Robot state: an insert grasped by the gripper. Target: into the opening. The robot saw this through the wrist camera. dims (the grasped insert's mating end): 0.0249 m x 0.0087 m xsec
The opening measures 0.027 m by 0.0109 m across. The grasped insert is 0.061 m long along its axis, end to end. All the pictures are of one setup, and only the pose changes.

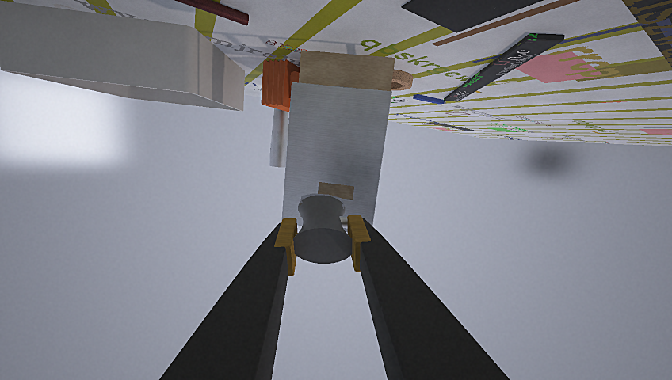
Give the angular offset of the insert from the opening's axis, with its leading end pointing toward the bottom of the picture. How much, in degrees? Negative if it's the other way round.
-8.7

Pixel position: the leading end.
(321, 196)

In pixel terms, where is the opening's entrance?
(335, 191)

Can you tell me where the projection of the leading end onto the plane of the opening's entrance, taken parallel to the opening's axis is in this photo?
(326, 190)

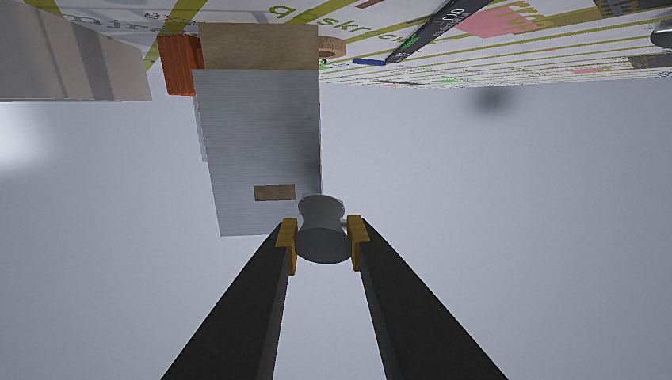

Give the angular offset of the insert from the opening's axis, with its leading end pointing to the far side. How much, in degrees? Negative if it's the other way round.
-0.1

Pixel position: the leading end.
(321, 196)

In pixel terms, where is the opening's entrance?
(274, 192)

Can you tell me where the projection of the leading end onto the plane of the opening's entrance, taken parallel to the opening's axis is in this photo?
(321, 194)

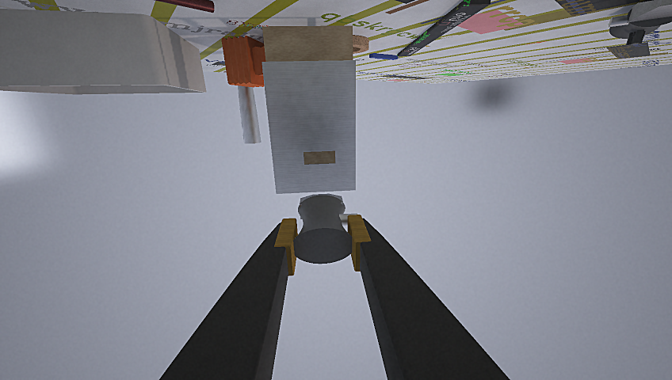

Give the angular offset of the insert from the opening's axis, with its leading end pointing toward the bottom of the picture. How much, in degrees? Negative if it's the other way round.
0.0

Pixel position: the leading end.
(321, 196)

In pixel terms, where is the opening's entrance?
(319, 157)

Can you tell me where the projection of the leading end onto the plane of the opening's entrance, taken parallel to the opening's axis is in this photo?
(320, 174)

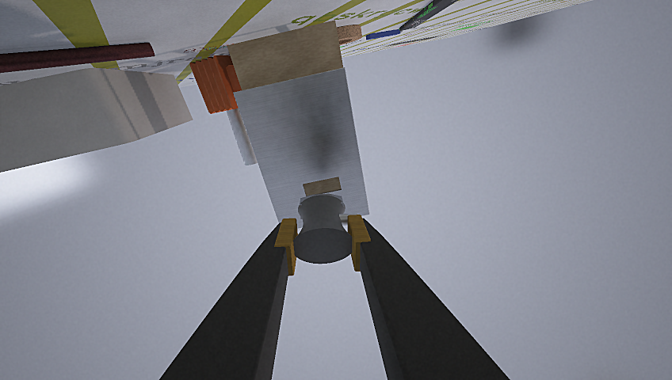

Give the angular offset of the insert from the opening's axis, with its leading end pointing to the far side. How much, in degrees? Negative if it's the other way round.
5.7

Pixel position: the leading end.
(321, 196)

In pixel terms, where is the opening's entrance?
(322, 187)

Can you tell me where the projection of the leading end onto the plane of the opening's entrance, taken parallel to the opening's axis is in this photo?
(321, 184)

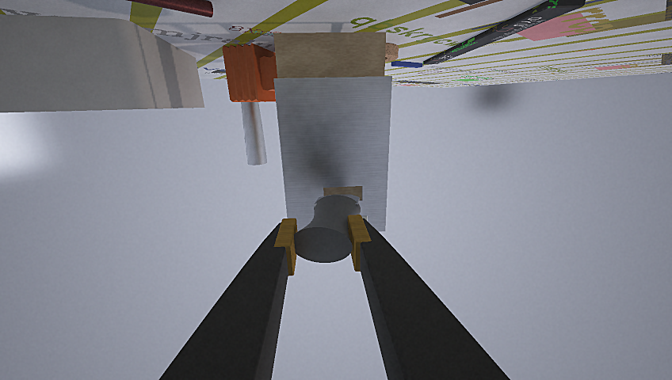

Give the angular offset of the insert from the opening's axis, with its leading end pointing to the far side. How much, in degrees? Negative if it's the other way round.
4.0

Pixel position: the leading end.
(342, 196)

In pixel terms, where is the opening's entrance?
(343, 194)

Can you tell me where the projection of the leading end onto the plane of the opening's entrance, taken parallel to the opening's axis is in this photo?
(341, 192)

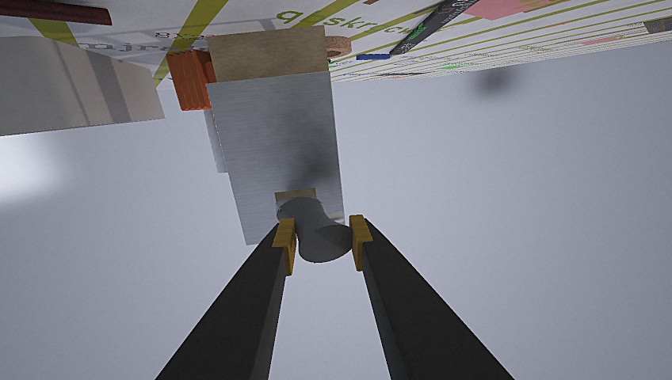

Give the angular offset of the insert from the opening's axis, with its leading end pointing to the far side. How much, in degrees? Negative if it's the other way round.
7.5

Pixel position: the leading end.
(290, 200)

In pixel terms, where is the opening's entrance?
(296, 197)

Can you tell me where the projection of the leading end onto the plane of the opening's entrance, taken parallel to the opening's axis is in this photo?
(291, 197)

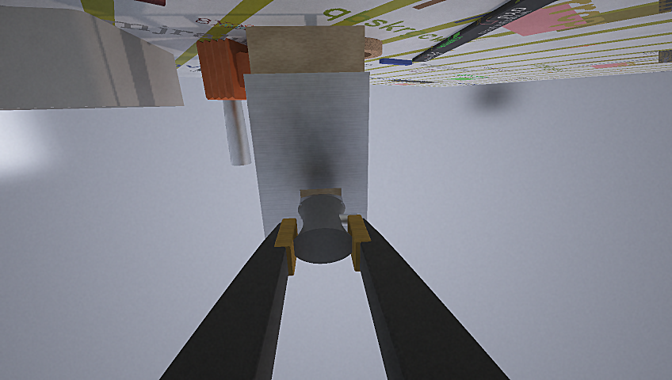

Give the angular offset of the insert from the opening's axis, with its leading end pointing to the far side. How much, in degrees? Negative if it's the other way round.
0.0

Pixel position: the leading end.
(321, 196)

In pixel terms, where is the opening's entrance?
(321, 196)

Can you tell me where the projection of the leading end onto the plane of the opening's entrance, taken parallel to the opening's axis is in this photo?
(321, 196)

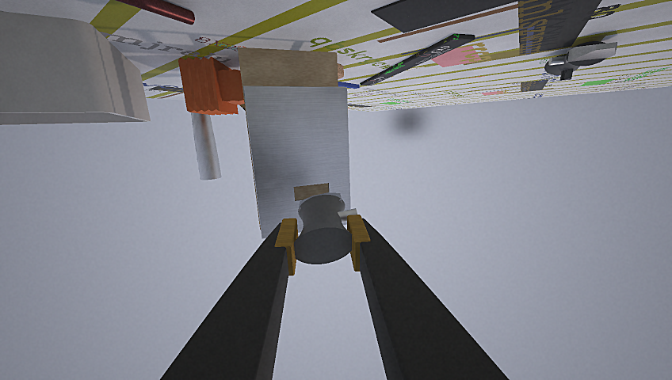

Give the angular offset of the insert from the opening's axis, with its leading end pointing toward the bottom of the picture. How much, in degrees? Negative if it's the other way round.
-5.8

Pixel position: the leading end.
(321, 196)

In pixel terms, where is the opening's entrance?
(312, 191)

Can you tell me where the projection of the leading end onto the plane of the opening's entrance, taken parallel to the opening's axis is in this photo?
(312, 188)
